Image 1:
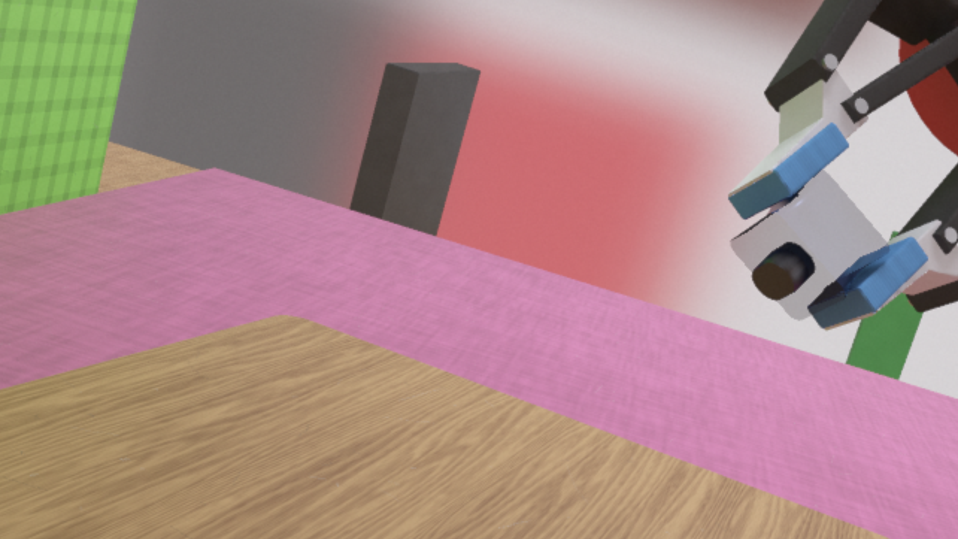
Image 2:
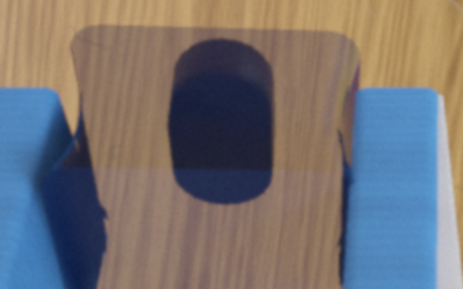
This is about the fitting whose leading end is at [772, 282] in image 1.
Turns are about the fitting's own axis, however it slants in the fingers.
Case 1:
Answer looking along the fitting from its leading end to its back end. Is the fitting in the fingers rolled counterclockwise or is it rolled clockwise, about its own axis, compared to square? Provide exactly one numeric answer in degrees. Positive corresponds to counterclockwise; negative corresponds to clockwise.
4.6
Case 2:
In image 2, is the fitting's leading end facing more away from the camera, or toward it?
away
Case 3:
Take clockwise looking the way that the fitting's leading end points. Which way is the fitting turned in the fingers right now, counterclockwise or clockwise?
clockwise
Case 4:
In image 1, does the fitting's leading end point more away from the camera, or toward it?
toward
